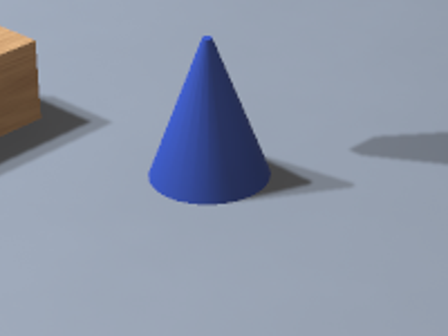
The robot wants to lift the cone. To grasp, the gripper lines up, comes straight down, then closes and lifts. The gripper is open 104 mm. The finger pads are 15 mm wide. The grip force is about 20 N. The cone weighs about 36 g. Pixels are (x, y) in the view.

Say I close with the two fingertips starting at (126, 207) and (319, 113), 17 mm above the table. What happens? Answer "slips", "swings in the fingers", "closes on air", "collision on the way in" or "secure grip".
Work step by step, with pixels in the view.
Way in: clear.
The fingers overlap it by 19 mm from their tips.
They meet a corner or a slope.
That's too steep for friction to hold.
Answer: slips
